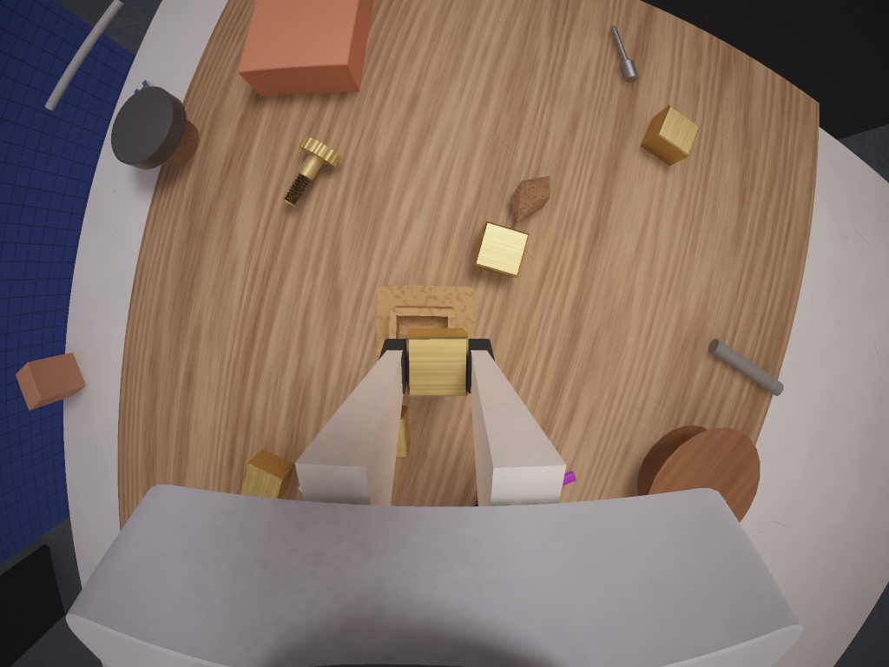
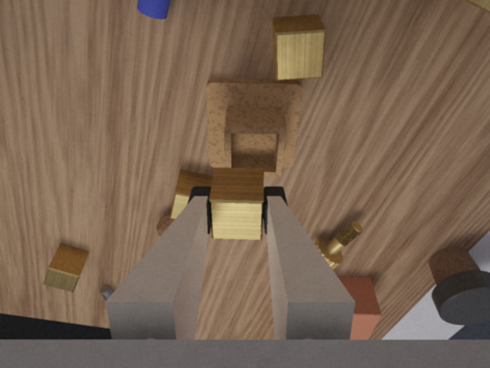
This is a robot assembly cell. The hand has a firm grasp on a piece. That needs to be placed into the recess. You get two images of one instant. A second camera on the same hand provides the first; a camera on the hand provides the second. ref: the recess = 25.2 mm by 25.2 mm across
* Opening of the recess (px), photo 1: (421, 341)
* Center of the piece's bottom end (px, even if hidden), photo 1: (436, 354)
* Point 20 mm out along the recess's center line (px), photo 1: (419, 347)
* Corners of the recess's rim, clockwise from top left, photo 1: (396, 315), (448, 316), (446, 367), (395, 366)
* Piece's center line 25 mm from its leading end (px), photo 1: (437, 367)
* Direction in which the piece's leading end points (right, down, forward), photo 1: [-0.04, -0.15, 0.99]
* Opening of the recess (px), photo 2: (254, 153)
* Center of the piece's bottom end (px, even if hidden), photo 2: (239, 186)
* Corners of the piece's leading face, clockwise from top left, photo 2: (217, 167), (261, 168), (260, 203), (218, 202)
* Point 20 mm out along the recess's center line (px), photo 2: (255, 176)
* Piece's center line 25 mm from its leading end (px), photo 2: (236, 221)
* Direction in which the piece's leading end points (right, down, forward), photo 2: [0.04, -0.61, 0.79]
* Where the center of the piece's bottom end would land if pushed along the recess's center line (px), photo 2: (240, 151)
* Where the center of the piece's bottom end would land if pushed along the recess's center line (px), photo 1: (437, 345)
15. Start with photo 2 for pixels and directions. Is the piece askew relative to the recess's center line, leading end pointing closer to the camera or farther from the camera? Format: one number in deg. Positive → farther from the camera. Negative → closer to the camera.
2
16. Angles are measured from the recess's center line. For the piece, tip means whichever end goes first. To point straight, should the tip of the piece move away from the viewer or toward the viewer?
toward
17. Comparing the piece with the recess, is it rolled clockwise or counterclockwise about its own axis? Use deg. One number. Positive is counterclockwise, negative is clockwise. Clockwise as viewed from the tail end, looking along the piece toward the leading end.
1
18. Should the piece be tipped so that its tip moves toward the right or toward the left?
Its tip should move toward the left.
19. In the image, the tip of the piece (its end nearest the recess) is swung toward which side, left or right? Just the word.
right
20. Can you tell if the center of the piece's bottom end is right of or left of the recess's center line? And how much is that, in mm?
Left, 7.8 mm
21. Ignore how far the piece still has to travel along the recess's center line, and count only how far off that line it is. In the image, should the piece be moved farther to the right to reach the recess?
Yes
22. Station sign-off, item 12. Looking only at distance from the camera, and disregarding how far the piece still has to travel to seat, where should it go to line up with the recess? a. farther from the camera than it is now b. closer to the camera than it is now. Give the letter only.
a
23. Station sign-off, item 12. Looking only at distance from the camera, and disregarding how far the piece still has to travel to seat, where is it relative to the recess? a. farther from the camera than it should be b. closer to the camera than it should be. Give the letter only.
b
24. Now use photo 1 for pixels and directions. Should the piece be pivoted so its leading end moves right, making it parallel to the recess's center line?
Yes
